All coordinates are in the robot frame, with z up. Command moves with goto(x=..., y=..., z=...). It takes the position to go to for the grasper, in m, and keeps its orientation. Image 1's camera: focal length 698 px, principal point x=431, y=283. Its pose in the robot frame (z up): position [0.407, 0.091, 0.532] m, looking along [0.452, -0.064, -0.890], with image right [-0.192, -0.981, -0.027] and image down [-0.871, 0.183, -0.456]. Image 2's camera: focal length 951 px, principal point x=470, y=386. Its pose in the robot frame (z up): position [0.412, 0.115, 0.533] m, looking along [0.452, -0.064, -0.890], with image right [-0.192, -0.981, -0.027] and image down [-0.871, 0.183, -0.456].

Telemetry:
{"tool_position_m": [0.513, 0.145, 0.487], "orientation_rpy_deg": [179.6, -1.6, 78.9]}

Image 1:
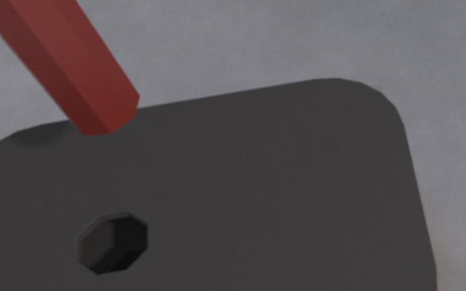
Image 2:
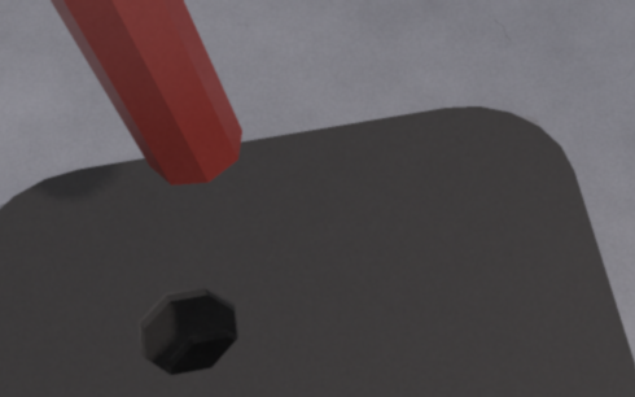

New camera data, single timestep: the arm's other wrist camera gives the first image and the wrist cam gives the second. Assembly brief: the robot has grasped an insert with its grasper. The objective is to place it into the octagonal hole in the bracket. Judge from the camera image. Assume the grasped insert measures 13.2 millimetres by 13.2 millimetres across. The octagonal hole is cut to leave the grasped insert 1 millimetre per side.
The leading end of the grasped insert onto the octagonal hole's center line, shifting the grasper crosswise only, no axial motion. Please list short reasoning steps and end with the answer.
Now at [0.513, 0.145, 0.487]
Move by [-0.014, 0.009, 0.000]
x: 0.513 - 0.014 = 0.499
y: 0.145 + 0.009 = 0.154
z: 0.487 + 0.000 = 0.487
Answer: goto(x=0.499, y=0.154, z=0.487)
